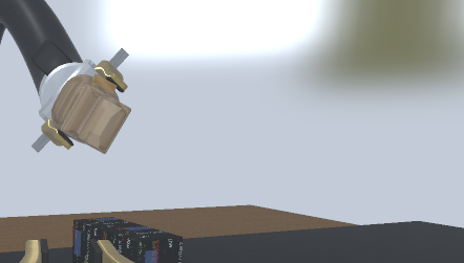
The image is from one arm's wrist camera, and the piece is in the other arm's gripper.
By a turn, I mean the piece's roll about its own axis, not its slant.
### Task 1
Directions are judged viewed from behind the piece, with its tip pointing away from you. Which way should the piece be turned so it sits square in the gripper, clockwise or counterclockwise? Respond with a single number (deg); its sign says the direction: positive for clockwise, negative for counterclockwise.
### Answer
-14.1

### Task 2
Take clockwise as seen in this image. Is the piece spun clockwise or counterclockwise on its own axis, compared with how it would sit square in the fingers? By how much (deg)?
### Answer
counterclockwise, 14.1 degrees

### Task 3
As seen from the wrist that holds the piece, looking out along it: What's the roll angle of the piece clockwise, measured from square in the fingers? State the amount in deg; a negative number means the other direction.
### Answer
+14.1
